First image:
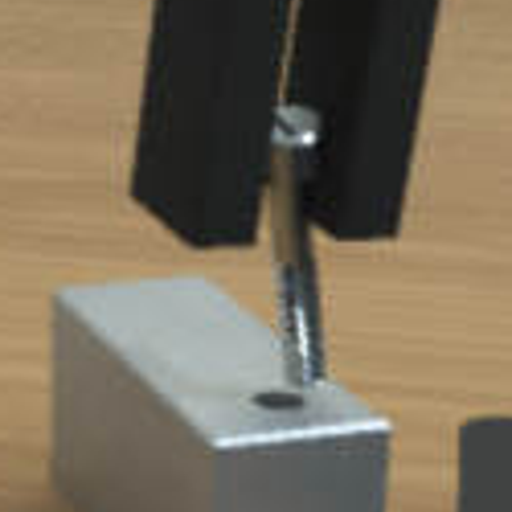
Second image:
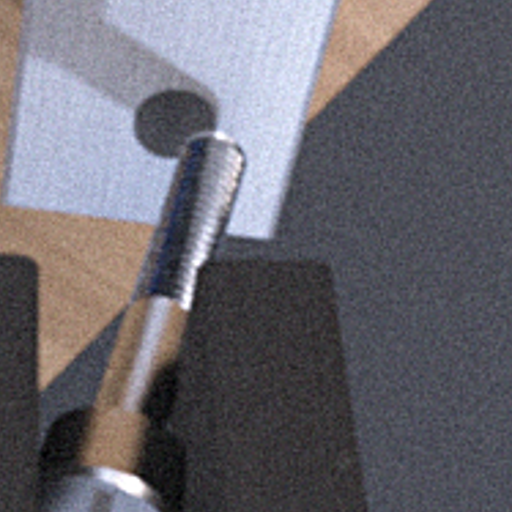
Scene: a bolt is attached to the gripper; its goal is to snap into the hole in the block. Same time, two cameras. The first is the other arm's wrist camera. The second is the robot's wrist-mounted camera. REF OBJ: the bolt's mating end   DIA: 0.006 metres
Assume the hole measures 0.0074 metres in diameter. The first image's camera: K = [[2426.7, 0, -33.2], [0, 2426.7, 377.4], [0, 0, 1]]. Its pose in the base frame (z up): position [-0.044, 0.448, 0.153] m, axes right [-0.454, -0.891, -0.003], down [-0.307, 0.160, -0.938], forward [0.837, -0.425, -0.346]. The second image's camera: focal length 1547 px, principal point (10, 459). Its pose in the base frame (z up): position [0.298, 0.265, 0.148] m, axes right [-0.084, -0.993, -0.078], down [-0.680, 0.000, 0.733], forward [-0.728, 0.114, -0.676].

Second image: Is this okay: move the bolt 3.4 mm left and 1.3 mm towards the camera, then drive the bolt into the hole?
No. Swing the bolt's rear end 12.9 degrees right and 6.0 degrees towards the camera, pivoting on its leading end. Then make that move, and slide it straight in.
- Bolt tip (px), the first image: (306, 378)
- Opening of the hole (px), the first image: (279, 400)
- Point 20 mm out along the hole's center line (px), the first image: (285, 263)
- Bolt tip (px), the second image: (214, 156)
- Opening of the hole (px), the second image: (174, 124)
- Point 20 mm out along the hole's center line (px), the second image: (172, 273)
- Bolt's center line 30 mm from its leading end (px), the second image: (129, 421)
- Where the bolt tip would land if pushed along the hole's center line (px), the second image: (213, 135)
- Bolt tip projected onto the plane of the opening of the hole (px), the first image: (305, 399)

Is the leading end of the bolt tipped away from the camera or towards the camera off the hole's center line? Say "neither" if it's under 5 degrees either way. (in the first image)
Away

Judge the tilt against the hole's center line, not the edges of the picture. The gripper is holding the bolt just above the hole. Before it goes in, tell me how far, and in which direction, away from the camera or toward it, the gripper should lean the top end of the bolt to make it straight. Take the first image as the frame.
12.3 degrees, away from the camera

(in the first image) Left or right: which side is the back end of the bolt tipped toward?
Left

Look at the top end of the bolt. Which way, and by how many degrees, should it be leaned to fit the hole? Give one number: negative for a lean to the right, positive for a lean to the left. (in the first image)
-7.1°
